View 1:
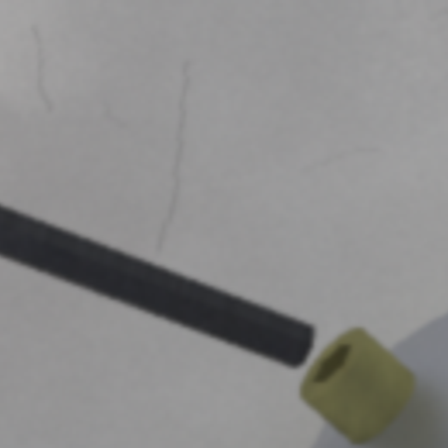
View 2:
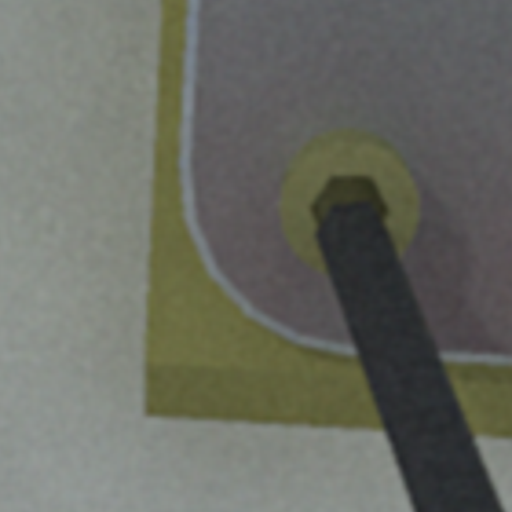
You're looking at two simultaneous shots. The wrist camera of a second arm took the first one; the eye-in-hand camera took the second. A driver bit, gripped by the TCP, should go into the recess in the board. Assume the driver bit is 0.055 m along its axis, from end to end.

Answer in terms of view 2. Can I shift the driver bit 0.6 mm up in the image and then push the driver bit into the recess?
No. Swing the driver bit's tail end 10° left and 18° up in the image, pivoting on its tip. Twist it 6° clockwise, as seen from its tail end. Then make that move, and push it straight in.
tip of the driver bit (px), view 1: (307, 348)
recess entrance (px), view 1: (332, 363)
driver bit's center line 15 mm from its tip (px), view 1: (140, 284)
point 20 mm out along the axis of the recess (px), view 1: (157, 208)
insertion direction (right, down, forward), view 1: [0.69, 0.63, 0.36]
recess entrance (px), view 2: (349, 210)
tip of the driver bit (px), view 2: (349, 228)
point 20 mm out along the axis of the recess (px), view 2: (358, 276)
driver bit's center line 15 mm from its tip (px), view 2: (403, 368)
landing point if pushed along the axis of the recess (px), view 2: (348, 221)
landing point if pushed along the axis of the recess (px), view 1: (327, 366)
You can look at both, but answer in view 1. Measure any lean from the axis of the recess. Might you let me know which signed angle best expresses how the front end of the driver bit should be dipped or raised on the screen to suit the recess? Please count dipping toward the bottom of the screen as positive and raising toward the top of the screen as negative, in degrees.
+20°
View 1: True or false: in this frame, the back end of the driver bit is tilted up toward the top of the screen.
False
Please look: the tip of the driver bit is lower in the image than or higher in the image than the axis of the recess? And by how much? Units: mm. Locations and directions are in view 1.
0.4 mm lower
